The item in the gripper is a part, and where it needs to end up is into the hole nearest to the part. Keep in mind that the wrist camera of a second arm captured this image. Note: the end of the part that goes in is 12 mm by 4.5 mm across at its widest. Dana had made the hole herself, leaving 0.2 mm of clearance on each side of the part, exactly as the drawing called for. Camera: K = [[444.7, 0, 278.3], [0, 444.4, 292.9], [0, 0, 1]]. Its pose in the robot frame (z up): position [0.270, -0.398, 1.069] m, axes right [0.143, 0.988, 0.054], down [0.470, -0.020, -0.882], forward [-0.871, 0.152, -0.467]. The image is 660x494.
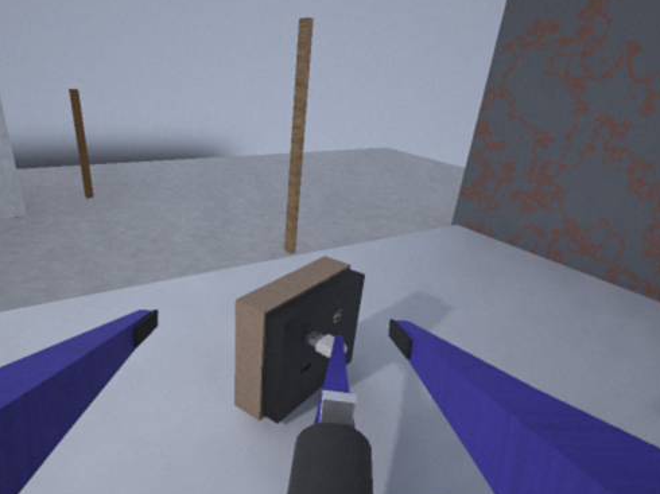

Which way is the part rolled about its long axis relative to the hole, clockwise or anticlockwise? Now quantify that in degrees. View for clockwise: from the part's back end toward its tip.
Can't tell exactly from this view: probably between 28.0 degrees clockwise and 12.0 degrees anticlockwise. A closer look or another angle would help.
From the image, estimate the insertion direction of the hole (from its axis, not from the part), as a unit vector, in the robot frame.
[-0.74, -0.68, 0.00]
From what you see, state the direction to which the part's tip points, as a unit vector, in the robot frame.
[-0.74, -0.67, 0.02]
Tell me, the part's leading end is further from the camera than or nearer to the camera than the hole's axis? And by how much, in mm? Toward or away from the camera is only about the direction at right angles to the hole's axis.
Can't tell exactly from this view: probably between 4.0 mm nearer and 6.0 mm further. A closer look or another angle would help.
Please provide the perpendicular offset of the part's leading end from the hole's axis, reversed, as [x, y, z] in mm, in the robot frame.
[-0.1, 0.1, -0.1]
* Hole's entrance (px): [309, 335]
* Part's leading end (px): [309, 335]
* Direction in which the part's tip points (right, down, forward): [-0.77, -0.35, 0.54]
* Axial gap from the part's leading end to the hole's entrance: 0.2 mm
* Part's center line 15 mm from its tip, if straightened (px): [325, 343]
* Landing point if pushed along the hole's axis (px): [308, 335]
